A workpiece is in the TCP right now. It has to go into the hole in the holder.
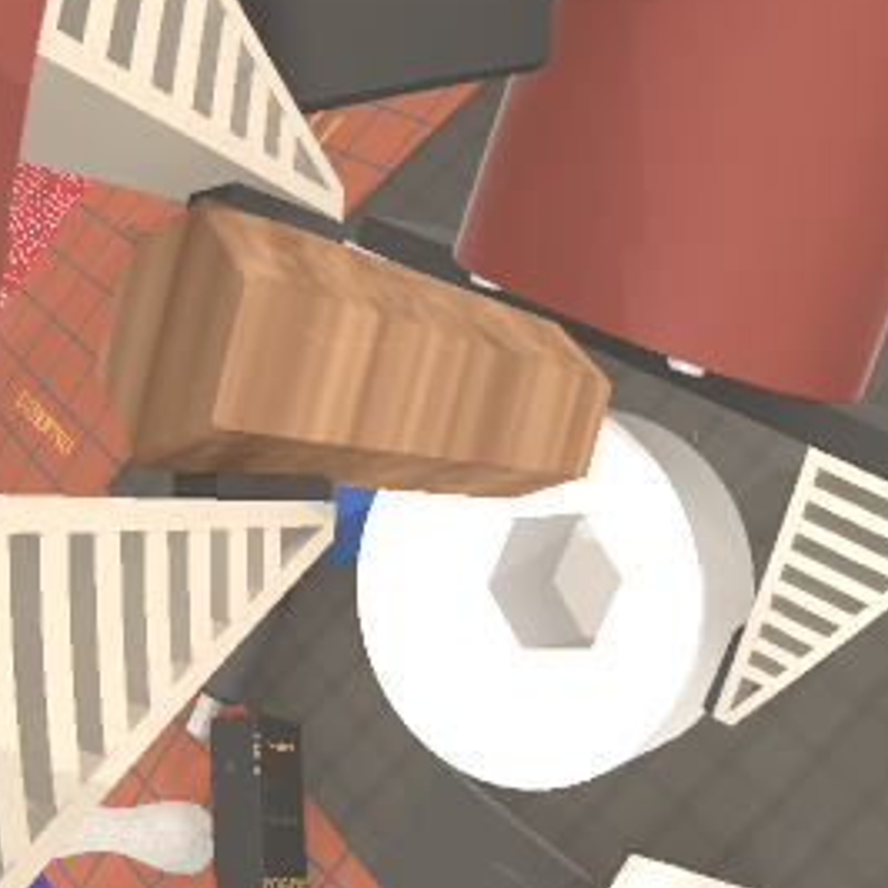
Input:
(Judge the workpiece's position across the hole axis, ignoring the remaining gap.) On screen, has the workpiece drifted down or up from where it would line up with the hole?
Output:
Up
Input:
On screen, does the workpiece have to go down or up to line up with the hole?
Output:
Down
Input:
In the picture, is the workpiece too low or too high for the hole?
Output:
It's too high in the picture.
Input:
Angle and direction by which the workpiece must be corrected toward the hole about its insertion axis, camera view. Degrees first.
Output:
9.1° clockwise
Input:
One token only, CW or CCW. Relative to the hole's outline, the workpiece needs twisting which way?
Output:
CW
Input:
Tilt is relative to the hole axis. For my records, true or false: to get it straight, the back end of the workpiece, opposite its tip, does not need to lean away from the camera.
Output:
True
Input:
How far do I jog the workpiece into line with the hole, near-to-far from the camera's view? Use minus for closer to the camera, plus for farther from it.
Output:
+8.7 mm
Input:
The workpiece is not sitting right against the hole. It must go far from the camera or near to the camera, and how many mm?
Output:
Far from the camera, by 8.7 mm.
